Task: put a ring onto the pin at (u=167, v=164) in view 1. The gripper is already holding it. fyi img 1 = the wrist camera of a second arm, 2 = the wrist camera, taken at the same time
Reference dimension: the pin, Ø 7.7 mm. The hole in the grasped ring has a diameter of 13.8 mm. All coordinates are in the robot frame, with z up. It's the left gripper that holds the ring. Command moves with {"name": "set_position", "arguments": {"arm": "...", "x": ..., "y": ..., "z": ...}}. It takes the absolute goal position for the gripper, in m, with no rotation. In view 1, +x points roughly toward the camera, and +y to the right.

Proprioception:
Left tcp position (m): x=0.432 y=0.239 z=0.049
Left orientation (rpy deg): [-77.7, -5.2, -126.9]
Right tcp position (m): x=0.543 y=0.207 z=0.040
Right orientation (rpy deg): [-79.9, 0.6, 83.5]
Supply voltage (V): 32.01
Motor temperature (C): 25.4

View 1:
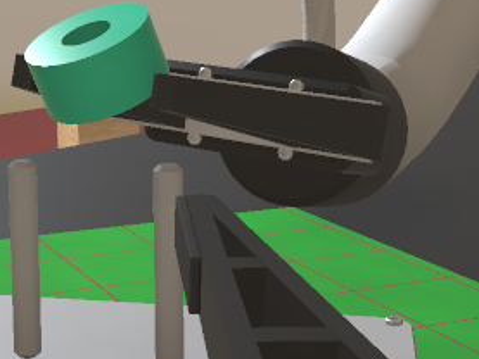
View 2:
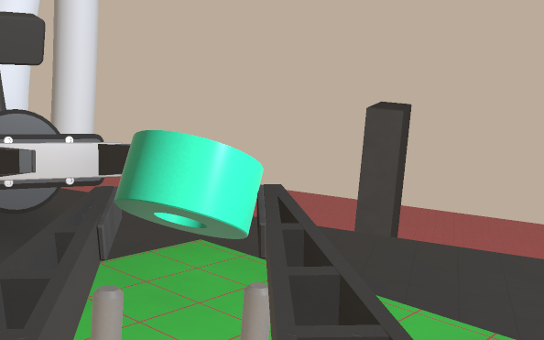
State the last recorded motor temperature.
25.4 C
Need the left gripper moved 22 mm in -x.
{"name": "set_position", "arguments": {"arm": "left", "x": 0.410, "y": 0.239, "z": 0.049}}
